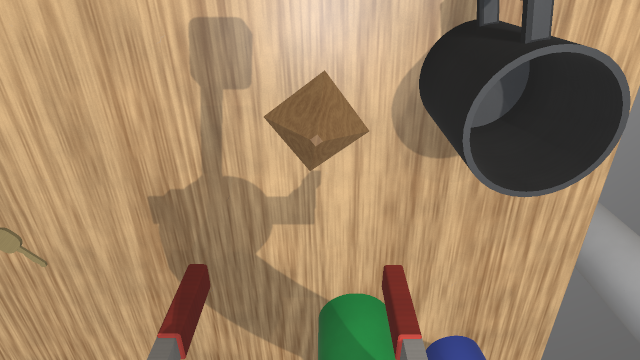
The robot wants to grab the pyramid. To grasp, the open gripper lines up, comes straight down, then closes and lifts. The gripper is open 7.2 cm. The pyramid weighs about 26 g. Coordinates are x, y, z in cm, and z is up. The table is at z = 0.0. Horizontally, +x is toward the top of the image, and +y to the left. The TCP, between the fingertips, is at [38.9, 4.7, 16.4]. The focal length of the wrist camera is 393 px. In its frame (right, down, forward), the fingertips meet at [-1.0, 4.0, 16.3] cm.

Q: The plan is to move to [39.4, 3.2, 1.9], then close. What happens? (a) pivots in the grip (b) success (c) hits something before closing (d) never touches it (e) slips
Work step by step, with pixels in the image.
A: Open fingertips: [279, 134] and [377, 135]
Their height above the table: 1.9 cm
Way in: clear.
The fingers overlap it by 1.4 cm from their tips.
They meet a corner or a slope.
That's too steep for friction to hold.
Answer: e
